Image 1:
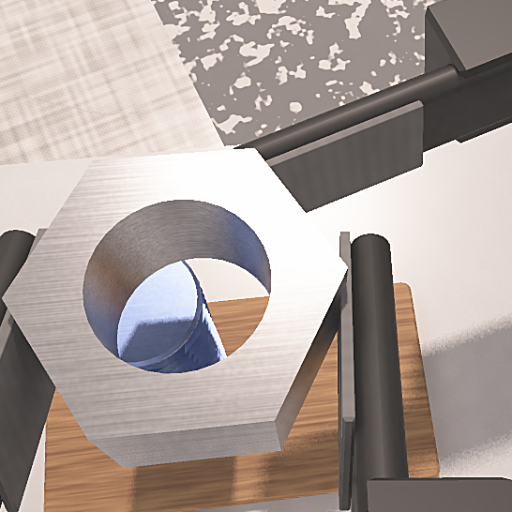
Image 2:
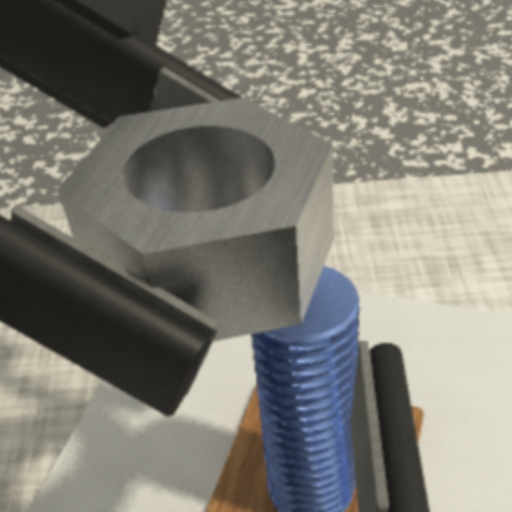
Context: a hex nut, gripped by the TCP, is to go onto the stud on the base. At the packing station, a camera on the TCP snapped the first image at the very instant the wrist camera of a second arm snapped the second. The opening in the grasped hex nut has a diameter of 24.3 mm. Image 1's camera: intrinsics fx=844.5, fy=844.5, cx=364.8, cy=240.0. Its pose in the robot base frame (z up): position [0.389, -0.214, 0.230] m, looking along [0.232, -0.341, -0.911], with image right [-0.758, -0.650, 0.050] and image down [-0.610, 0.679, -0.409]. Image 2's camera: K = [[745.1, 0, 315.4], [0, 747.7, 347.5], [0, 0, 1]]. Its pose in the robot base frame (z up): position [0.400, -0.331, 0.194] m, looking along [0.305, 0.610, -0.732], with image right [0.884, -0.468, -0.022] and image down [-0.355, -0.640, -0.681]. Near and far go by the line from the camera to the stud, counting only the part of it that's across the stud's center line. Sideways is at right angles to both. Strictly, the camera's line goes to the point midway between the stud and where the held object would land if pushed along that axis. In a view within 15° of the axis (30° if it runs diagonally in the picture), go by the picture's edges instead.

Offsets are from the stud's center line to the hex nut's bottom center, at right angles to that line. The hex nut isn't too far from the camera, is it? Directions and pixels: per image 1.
No, it isn't.

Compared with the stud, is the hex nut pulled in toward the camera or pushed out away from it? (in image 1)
Pulled in

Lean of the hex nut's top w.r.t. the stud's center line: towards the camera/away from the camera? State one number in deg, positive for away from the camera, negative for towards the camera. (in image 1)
0.0

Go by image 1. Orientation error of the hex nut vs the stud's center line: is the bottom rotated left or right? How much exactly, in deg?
0.0°

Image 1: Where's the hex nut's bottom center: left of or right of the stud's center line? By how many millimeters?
Right, 7 mm

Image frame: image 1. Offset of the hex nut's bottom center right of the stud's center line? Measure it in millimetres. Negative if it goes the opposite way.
7
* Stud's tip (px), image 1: [134, 302]
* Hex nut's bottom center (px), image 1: [198, 331]
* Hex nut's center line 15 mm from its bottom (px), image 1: [184, 297]
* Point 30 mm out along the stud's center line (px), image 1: [92, 230]
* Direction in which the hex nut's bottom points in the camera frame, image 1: [-0.05, 0.41, 0.91]
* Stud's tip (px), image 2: [303, 297]
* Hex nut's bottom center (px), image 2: [214, 264]
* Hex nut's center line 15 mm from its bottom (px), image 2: [203, 194]
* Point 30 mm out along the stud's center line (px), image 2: [297, 172]
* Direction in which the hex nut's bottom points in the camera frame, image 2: [0.02, 0.68, 0.73]
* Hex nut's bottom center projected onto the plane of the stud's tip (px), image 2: [225, 331]
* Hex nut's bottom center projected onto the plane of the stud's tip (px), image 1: [211, 363]
